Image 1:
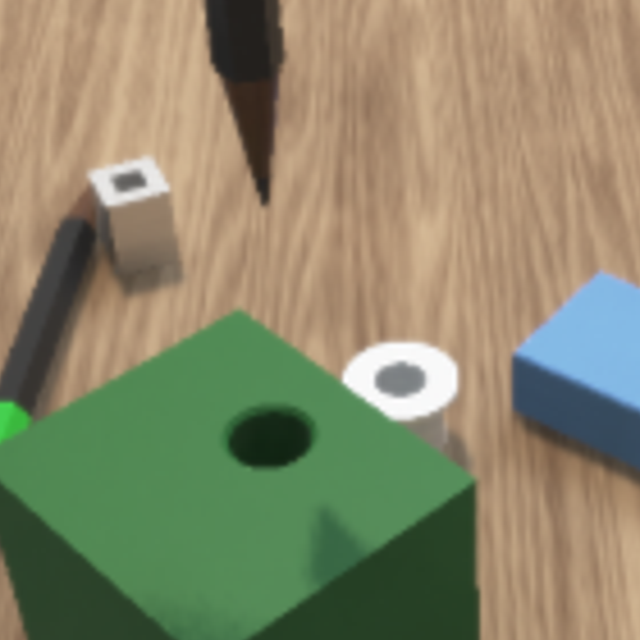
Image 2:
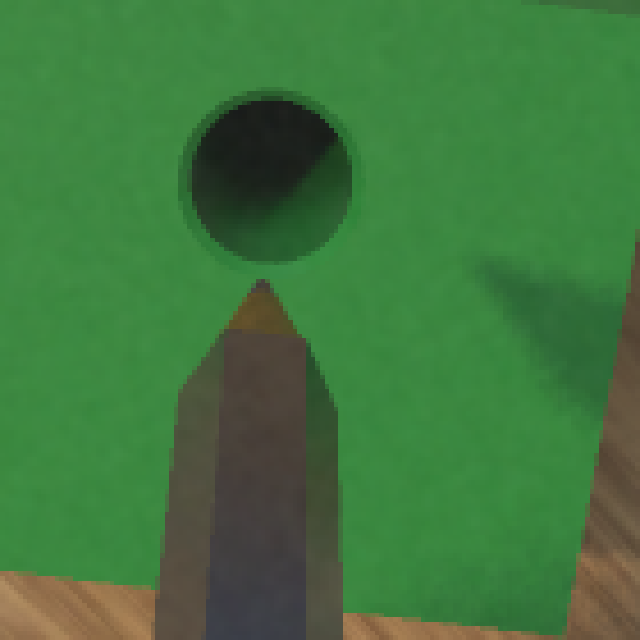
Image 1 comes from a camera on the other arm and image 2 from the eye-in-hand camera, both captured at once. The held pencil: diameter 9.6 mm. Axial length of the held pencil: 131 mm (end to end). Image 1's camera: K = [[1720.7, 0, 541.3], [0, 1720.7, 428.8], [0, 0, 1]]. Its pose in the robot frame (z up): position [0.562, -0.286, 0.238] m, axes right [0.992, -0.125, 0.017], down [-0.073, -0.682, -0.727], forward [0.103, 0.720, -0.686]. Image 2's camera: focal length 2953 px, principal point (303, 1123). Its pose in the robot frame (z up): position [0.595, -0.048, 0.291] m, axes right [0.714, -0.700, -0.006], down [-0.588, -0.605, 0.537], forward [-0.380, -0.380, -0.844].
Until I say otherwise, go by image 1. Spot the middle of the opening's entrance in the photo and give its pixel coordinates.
(269, 435)
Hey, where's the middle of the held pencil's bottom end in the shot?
(264, 205)
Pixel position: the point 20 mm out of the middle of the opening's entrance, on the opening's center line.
(257, 337)
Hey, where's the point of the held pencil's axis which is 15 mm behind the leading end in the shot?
(254, 114)
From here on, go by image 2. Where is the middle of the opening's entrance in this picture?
(271, 185)
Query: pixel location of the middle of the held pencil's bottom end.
(262, 286)
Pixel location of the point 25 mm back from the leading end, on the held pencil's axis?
(257, 413)
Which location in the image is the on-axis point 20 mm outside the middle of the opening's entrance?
(266, 259)
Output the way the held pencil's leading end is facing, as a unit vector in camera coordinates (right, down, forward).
[0.00, -0.54, 0.84]
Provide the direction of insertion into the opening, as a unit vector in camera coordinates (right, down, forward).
[0.01, -0.54, 0.84]
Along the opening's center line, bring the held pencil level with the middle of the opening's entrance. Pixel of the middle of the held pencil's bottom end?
(272, 129)
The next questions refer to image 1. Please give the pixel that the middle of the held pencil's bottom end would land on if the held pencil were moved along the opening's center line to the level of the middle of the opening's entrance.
(289, 421)
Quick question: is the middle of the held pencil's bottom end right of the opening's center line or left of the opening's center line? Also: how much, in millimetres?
3.3 mm right
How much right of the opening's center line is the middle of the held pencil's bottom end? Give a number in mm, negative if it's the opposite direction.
3.3
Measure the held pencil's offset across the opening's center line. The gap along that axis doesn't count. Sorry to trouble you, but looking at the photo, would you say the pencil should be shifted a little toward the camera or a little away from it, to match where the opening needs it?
toward
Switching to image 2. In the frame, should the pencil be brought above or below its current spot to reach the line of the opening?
Below
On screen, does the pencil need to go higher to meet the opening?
No
